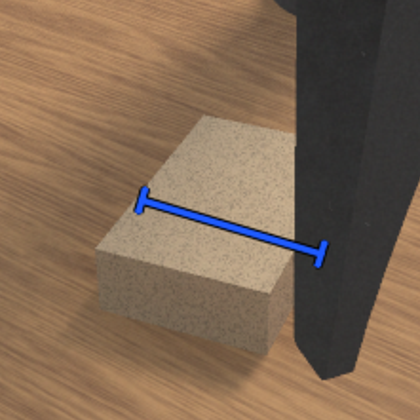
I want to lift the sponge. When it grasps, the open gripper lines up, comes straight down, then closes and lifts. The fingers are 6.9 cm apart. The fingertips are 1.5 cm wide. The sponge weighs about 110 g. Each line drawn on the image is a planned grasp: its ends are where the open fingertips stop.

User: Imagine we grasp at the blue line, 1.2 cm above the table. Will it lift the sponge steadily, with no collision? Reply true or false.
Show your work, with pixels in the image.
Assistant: Open fingertips: [141, 200] and [321, 254]
Way in: clear.
The fingers overlap it by 1.3 cm from their tips.
Width at the pads: 5.9 cm
Once gripped, the pads press on it about 5° from head-on.
Weight: about 110 g
Center of mass: [232, 224], 0.1 cm horizontally from the middle of where it's gripped
The pads can hold that.
Answer: true
